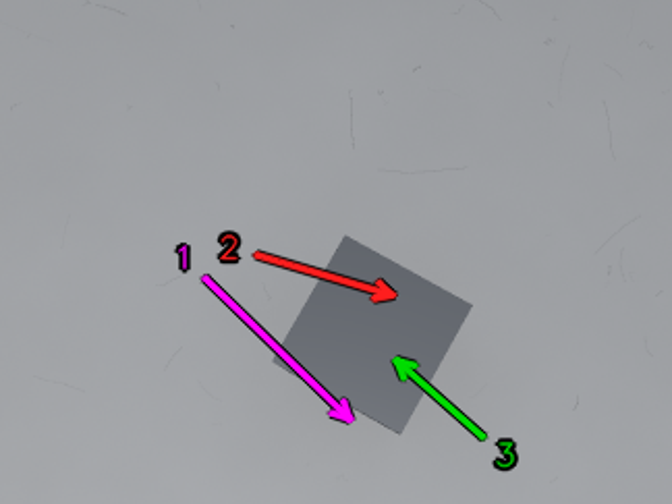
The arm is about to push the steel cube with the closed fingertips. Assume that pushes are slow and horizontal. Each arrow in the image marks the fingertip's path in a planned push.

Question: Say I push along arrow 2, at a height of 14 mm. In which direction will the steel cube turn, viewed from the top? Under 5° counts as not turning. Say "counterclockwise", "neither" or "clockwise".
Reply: clockwise
